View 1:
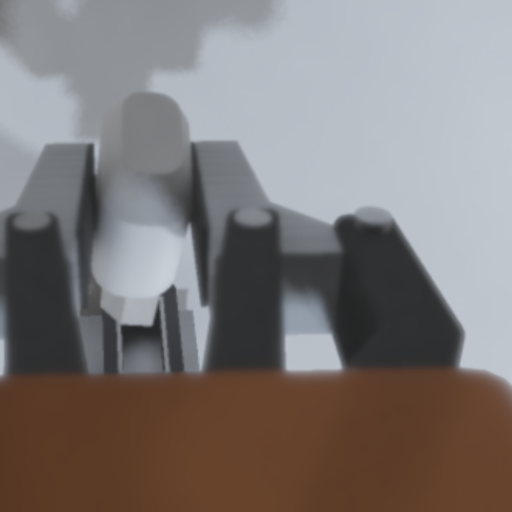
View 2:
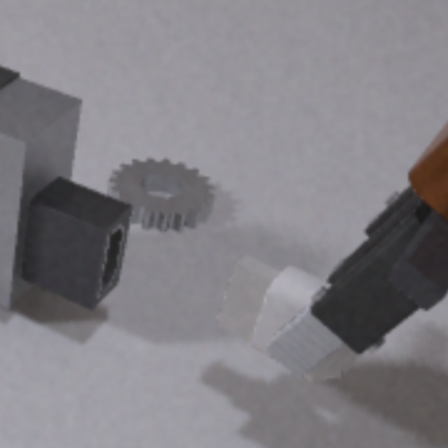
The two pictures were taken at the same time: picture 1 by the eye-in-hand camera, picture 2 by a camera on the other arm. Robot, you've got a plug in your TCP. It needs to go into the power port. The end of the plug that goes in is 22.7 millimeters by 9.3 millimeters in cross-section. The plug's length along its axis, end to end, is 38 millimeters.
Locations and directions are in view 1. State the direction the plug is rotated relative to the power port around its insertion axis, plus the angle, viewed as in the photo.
clockwise, 3°
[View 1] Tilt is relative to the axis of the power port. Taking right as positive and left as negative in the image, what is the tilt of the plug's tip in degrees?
-8°
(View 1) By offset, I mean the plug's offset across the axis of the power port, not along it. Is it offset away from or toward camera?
Toward
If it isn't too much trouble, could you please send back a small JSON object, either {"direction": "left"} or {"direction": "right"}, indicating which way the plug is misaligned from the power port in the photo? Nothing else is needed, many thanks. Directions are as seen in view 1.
{"direction": "left"}
